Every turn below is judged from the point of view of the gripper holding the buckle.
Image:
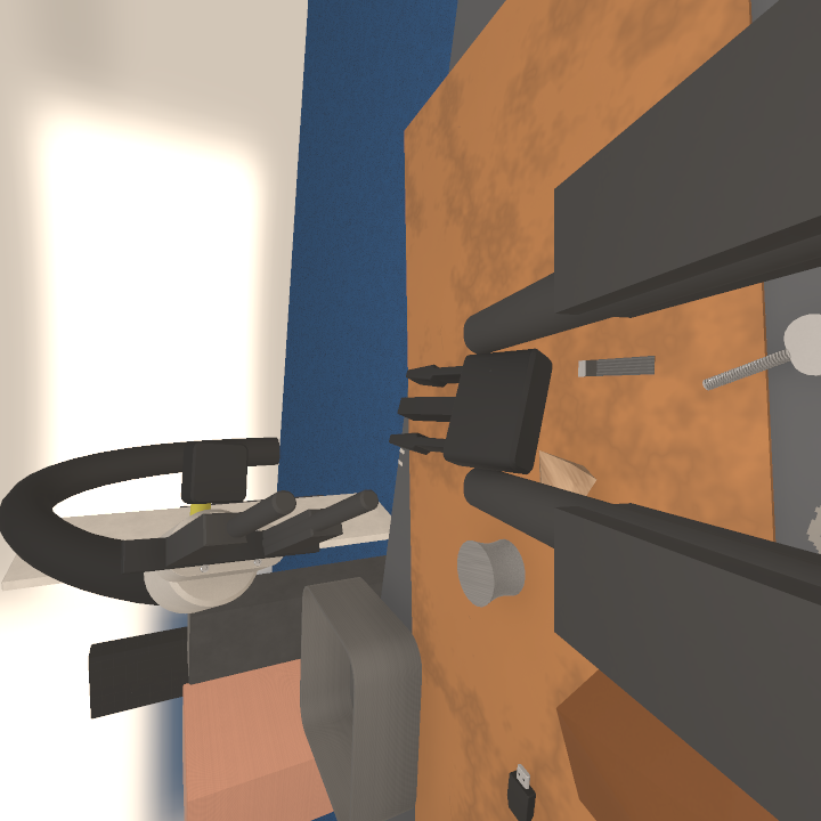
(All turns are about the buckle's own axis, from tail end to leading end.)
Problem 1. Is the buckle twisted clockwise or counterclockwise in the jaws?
clockwise
